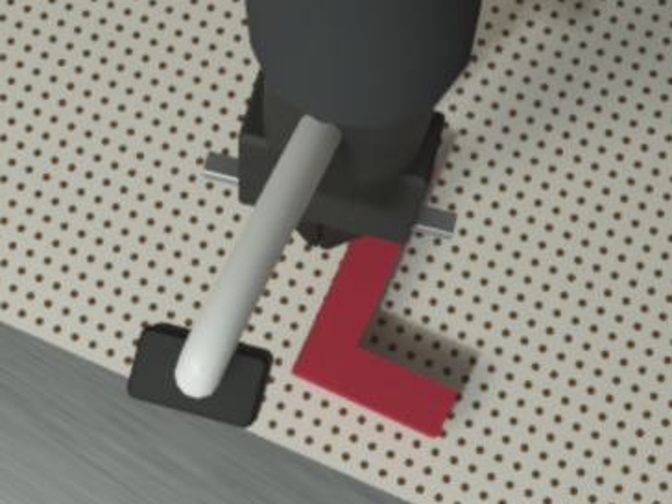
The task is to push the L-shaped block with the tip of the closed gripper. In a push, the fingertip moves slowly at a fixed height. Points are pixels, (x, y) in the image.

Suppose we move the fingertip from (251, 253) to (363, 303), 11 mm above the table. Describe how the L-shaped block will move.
It slides along with almost no turn.
